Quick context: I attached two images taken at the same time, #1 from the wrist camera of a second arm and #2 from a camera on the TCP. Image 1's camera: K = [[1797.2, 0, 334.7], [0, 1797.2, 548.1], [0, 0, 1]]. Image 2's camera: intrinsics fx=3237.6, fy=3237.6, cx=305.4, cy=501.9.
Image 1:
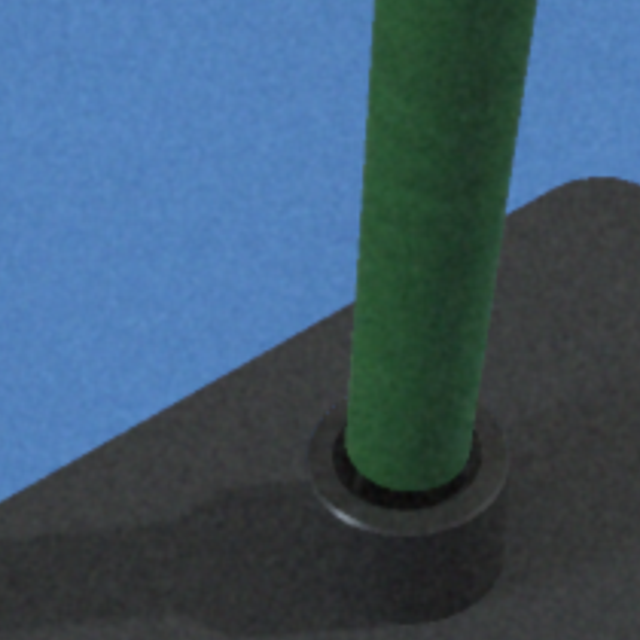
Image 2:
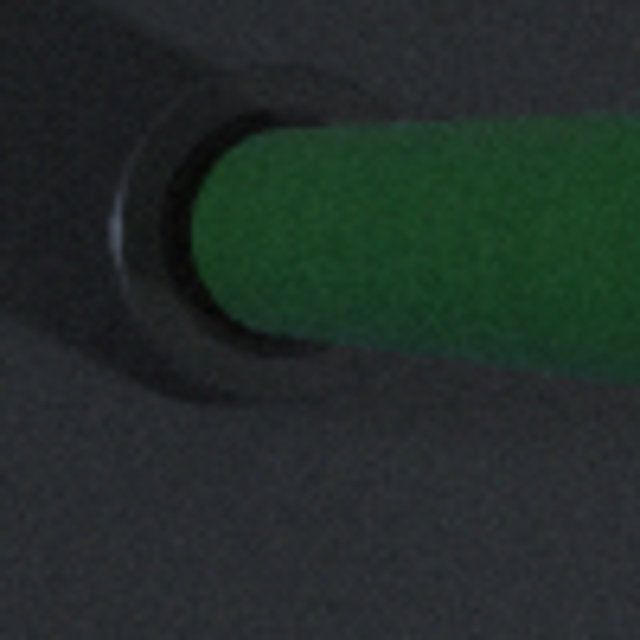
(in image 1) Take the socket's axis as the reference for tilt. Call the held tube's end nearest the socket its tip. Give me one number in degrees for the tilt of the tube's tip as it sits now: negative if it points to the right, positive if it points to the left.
+4.6°
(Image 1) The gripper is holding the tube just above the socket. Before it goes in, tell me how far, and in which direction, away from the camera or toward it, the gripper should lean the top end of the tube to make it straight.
2.1 degrees, away from the camera
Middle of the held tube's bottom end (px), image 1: (408, 442)
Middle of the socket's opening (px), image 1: (407, 454)
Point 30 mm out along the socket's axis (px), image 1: (402, 225)
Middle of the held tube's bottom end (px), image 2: (291, 232)
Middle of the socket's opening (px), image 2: (281, 234)
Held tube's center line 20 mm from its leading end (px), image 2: (408, 238)
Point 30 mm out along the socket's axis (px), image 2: (437, 200)
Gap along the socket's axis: 2 mm
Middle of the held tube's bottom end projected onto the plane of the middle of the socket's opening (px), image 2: (283, 234)
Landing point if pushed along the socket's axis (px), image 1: (408, 453)
